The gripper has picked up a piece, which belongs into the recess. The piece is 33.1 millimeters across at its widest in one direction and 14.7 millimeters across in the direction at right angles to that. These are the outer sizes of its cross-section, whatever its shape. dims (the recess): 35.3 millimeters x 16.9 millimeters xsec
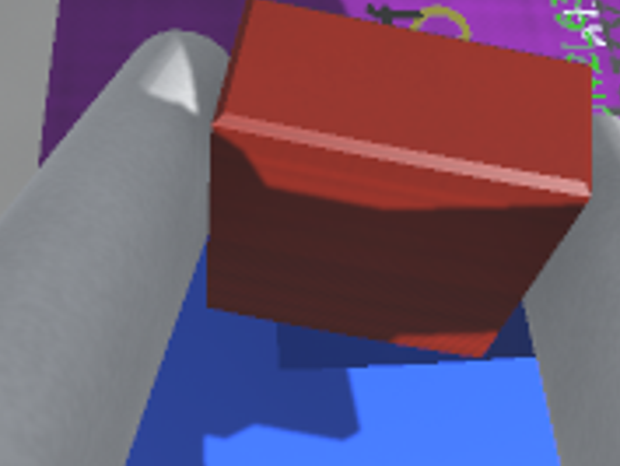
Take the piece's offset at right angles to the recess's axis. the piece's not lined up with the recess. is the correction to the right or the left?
to the right
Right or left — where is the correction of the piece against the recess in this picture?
Right
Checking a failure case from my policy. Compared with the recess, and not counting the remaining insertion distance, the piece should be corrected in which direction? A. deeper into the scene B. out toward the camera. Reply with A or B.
A
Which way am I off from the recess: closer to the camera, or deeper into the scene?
Closer to the camera.
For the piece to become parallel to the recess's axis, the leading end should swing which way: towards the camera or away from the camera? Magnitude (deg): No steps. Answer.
0°
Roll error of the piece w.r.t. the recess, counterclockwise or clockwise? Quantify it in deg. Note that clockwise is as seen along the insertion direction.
13° clockwise
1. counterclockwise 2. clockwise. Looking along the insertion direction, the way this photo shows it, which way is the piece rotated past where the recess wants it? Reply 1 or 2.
2
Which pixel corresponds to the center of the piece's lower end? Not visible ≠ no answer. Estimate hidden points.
(352, 282)
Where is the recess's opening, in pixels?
(406, 306)
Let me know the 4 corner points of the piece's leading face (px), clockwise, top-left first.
(235, 212), (480, 258), (472, 352), (214, 305)
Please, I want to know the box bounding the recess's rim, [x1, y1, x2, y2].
[272, 246, 541, 370]
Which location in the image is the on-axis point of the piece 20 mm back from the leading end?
(377, 205)
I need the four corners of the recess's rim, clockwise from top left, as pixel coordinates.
(272, 252), (520, 246), (541, 356), (279, 370)
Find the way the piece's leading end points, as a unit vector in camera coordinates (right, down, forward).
[-0.17, 0.63, 0.76]
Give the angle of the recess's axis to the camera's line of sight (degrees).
25
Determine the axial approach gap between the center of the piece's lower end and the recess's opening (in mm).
12
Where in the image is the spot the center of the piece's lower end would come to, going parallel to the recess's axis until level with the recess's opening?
(340, 318)
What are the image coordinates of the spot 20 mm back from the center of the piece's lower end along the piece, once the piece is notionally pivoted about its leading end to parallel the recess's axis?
(377, 206)
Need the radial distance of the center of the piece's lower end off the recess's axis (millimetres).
9
